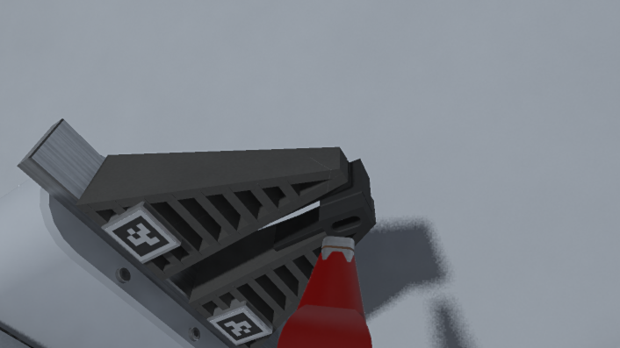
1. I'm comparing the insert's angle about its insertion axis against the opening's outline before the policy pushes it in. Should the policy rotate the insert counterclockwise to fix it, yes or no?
Yes.
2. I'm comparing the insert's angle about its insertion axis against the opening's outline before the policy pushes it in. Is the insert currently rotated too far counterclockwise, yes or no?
No.
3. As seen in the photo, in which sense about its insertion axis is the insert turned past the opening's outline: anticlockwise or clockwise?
clockwise
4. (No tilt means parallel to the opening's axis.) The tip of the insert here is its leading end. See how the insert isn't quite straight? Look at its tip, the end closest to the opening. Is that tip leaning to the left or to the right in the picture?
Right
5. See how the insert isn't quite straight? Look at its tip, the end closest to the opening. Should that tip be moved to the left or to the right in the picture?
Left
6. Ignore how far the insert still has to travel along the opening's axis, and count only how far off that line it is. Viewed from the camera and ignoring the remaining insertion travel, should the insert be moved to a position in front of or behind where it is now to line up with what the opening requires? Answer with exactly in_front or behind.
behind
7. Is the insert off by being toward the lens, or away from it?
Toward the lens, 4 mm.
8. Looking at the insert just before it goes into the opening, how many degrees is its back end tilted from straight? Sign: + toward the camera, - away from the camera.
-1.9°
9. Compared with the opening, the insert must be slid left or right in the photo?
Right
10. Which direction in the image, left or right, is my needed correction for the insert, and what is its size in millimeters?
Right, 2 mm
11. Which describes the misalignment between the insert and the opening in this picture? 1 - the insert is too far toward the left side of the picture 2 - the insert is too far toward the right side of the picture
1
